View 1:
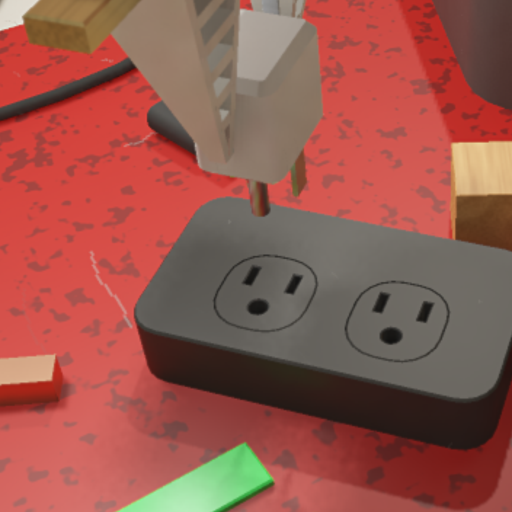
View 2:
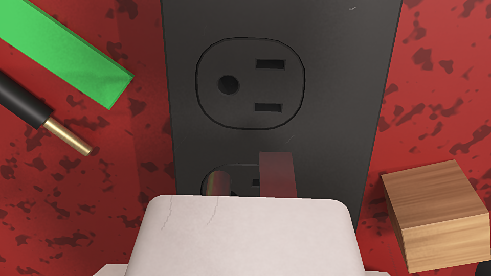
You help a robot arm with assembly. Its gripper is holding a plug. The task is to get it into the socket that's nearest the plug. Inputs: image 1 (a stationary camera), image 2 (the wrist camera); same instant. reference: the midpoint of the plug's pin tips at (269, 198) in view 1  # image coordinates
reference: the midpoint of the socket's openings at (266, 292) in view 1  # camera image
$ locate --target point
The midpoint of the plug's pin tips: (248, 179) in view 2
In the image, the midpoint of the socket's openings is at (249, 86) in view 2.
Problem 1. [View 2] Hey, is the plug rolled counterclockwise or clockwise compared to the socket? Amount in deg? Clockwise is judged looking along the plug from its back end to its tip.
0°

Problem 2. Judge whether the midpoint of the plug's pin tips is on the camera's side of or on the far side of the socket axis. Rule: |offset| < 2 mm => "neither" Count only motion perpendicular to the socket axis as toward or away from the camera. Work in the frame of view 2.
far side
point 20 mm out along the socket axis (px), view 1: (258, 240)
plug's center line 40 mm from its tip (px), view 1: (253, 66)
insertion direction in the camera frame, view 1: [0.00, 0.70, 0.71]
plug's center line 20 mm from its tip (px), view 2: (246, 251)
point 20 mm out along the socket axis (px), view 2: (246, 123)
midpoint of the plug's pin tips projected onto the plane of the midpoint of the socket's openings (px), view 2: (253, 101)
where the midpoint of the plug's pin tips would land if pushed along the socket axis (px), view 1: (282, 292)
